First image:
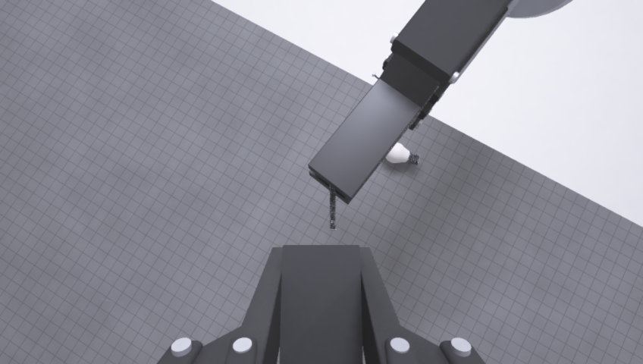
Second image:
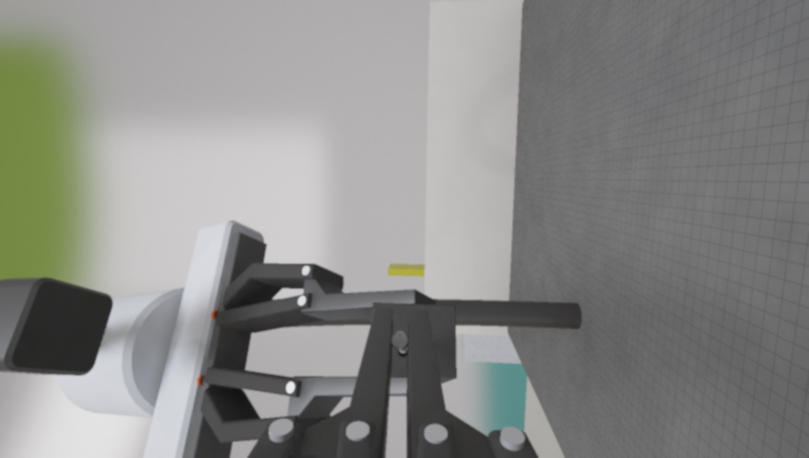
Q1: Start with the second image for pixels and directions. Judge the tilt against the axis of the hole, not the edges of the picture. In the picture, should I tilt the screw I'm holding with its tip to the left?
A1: Yes
